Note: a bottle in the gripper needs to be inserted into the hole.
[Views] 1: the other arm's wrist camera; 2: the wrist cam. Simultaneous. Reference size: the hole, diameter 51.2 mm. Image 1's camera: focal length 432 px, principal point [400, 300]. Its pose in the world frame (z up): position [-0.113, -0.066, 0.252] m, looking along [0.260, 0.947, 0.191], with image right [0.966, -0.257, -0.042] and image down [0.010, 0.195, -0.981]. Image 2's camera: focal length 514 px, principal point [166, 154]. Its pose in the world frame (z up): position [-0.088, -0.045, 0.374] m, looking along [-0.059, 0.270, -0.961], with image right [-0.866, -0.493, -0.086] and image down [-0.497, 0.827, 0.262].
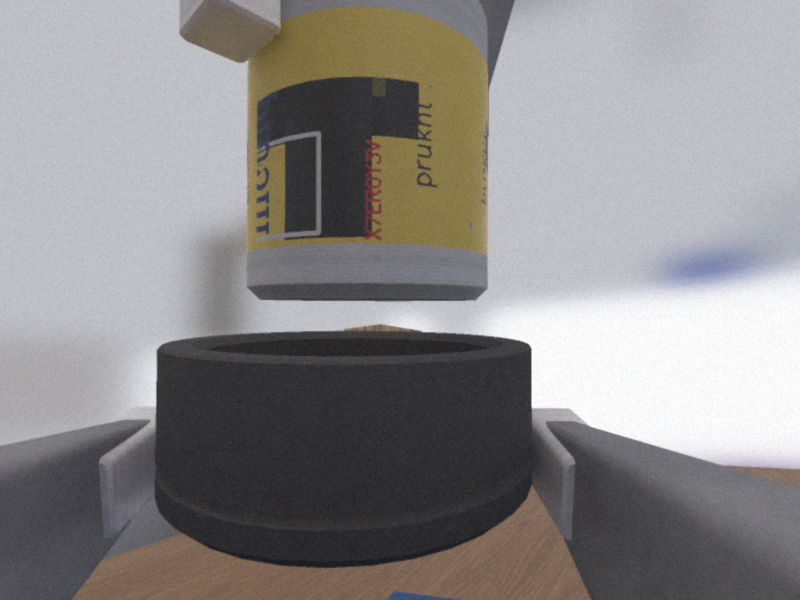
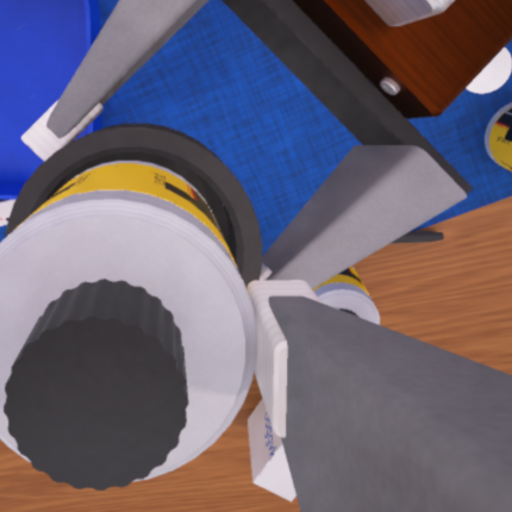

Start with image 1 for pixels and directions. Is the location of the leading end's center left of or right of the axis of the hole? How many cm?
0.29 cm right

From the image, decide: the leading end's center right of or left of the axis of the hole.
Right

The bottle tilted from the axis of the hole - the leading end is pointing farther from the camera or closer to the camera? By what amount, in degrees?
0.2° farther

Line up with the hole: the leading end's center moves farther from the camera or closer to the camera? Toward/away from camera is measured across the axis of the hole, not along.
Farther

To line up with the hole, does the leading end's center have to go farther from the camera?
Yes
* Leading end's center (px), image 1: [369, 300]
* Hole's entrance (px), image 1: [353, 339]
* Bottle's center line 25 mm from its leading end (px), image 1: [369, 161]
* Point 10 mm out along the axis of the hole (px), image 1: [353, 285]
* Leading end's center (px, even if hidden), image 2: [129, 249]
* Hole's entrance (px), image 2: [133, 256]
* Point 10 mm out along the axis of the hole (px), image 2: [130, 270]
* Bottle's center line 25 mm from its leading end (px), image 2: [120, 289]
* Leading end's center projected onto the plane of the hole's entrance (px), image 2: [131, 240]
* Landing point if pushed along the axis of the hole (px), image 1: [369, 340]

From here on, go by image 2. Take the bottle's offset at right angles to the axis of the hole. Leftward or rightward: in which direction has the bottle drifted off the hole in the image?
Leftward

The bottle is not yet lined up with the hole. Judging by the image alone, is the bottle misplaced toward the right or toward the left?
Toward the left
